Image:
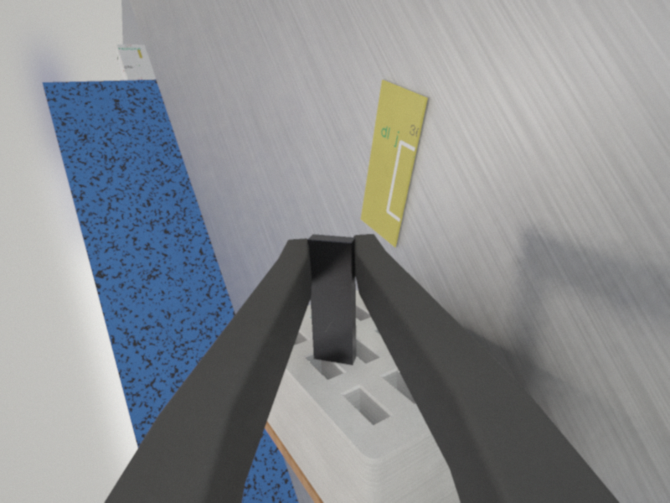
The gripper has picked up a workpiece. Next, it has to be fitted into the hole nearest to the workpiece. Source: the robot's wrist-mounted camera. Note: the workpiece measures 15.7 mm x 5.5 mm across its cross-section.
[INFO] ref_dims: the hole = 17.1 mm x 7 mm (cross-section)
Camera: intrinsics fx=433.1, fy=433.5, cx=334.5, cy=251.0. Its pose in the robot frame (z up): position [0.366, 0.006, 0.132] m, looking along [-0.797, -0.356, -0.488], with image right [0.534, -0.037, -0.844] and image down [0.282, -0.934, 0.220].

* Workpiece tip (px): [335, 358]
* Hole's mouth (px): [324, 363]
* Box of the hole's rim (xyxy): [305, 350, 343, 378]
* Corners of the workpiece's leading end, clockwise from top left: [318, 351], [356, 357], [352, 365], [313, 359]
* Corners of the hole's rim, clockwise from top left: [305, 356], [320, 350], [343, 371], [327, 378]
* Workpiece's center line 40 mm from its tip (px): [332, 263]
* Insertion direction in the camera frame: [0.04, 0.93, 0.36]
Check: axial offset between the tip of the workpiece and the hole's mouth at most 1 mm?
Yes
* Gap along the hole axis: 0.3 mm
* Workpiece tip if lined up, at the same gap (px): [323, 363]
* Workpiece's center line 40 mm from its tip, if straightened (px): [330, 263]
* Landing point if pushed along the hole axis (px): [335, 359]
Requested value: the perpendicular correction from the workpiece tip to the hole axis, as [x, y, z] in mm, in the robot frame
[0.1, 0.0, 5.1]
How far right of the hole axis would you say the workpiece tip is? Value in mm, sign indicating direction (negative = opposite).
4.4
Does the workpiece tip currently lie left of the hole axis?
No
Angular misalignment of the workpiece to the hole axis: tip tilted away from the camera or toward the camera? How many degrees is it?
Away, 1°
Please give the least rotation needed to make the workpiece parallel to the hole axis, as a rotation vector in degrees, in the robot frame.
[0, 0, 1]
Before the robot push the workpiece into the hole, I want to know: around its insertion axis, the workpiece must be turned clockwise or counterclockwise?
Clockwise
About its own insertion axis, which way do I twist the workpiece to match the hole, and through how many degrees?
Clockwise, through 41 degrees.
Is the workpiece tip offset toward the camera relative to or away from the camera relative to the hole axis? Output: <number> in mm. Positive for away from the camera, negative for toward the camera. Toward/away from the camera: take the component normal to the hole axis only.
2.6
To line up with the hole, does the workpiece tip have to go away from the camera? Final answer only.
No
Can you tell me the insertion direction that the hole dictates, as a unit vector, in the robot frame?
[0.00, -1.00, 0.00]
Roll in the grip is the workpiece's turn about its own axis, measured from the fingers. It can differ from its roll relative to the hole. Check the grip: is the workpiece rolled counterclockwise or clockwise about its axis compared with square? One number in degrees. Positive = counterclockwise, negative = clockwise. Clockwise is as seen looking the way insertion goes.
-19
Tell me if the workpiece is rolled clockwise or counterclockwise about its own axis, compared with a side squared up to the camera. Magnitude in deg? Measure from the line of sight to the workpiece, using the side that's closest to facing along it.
Clockwise, 18°
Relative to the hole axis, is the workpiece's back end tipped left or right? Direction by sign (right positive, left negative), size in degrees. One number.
1
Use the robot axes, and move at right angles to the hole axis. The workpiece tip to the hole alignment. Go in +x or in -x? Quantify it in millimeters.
+x, 0.1 mm
